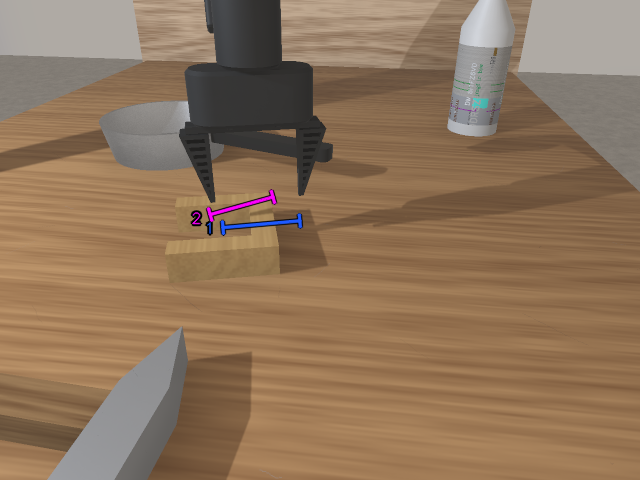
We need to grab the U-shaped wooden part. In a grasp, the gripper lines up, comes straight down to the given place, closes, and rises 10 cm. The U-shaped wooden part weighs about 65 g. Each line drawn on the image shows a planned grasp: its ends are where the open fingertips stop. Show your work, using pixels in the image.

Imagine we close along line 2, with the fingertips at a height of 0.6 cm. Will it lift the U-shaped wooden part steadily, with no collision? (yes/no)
Open fingertips: [210, 214] and [272, 196]
Way in: a finger hits the U-shaped wooden part at [203, 196].
Answer: no
